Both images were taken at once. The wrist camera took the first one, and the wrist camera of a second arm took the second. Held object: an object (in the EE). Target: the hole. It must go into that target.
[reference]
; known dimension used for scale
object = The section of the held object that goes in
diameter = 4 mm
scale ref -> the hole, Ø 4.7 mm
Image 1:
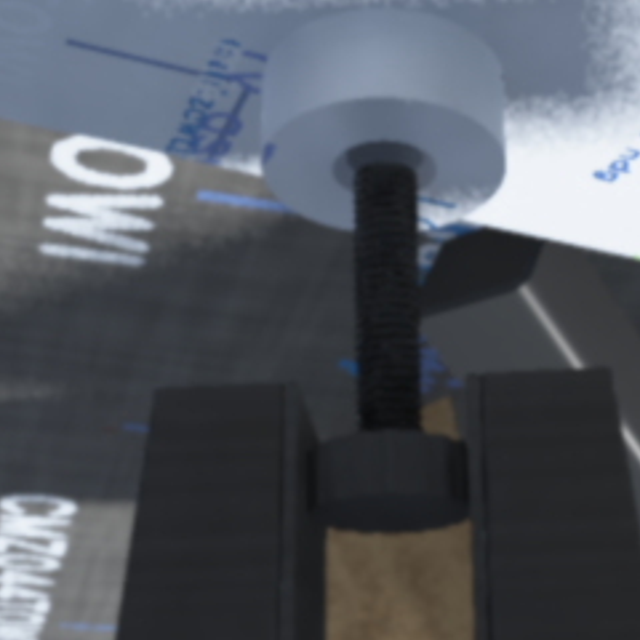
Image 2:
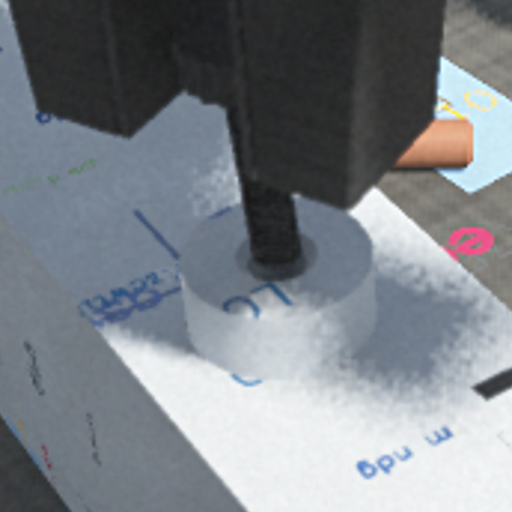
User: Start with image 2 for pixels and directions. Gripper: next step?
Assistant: Tilt the object's back end 3° to the right and 4° further from the camera, pivoting on its tip. Then guide it straight in.
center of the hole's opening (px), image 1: (384, 170)
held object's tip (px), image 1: (385, 175)
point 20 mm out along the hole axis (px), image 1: (387, 476)
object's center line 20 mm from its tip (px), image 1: (390, 492)
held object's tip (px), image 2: (276, 252)
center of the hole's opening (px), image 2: (276, 255)
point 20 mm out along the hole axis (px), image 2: (257, 29)
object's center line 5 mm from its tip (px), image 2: (268, 203)
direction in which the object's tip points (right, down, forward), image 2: [0.03, 0.68, 0.73]
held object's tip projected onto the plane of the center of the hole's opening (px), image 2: (277, 255)
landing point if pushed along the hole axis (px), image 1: (385, 170)
